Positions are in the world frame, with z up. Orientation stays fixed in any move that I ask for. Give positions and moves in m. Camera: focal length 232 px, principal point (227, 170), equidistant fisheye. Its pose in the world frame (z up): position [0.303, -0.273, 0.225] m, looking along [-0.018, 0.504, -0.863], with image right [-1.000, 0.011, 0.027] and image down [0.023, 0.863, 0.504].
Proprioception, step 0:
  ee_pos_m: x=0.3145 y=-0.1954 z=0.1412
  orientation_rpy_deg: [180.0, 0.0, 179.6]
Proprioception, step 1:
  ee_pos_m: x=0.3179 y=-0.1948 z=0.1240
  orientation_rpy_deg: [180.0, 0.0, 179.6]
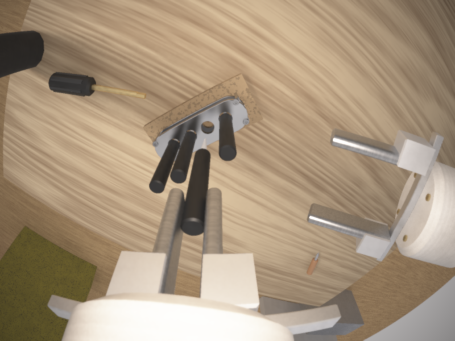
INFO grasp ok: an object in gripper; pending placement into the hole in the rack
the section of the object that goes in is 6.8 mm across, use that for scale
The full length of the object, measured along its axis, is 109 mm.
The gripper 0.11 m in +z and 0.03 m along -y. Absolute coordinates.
x=0.3179 y=-0.2248 z=0.2340
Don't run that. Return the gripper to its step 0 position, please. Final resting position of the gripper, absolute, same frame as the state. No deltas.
x=0.3145 y=-0.1954 z=0.1412
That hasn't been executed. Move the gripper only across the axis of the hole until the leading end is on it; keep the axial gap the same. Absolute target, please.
x=0.3172 y=-0.1953 z=0.1240
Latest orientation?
[180.0, 0.0, 179.6]
